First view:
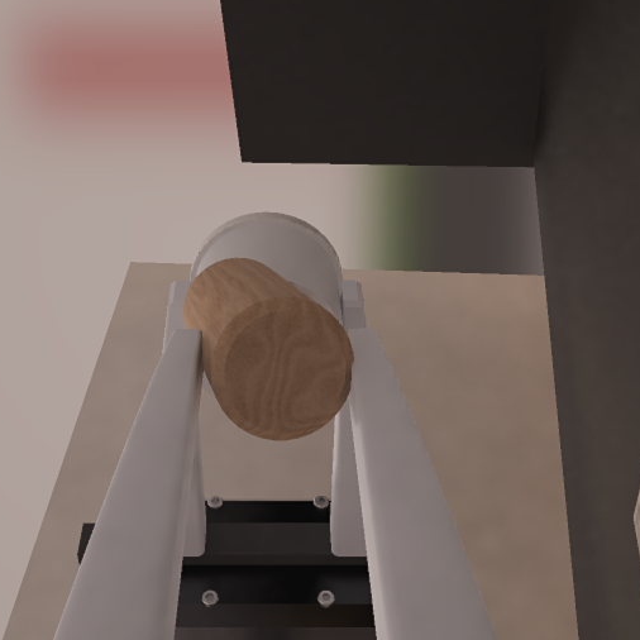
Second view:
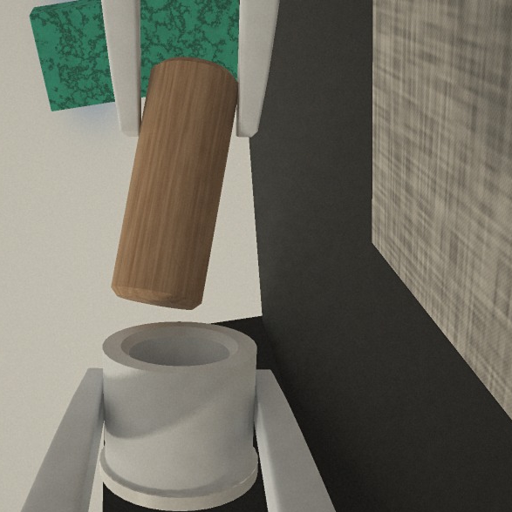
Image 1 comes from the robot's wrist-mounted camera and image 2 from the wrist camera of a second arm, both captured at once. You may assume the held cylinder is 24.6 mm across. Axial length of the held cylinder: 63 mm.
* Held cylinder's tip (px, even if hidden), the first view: [236, 310]
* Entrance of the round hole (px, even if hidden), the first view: [265, 348]
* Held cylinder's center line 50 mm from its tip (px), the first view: [272, 355]
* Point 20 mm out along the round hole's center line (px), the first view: [265, 397]
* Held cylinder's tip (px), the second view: [154, 302]
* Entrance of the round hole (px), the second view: [179, 344]
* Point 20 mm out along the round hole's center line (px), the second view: [180, 266]
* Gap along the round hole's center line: 6.6 mm
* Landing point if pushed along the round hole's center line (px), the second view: [155, 326]
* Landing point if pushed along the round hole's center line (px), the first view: [237, 295]
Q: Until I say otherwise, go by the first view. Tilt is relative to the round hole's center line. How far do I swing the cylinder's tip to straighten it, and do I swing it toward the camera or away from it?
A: 21.1°, toward the camera
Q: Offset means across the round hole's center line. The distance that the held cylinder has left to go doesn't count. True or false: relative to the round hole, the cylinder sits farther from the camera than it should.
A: False
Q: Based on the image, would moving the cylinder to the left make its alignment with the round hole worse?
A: Yes
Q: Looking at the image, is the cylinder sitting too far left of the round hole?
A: Yes
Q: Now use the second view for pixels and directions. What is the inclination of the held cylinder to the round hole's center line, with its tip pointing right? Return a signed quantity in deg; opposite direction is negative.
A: -10.0
